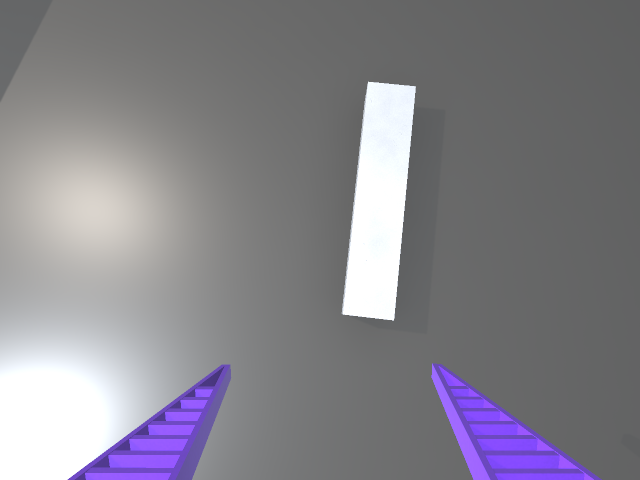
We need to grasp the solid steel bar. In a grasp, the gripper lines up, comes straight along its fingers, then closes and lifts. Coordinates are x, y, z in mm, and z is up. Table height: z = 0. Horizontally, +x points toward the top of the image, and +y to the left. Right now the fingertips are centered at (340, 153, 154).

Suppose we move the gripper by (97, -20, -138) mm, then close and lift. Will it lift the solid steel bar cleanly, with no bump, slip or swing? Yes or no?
Yes
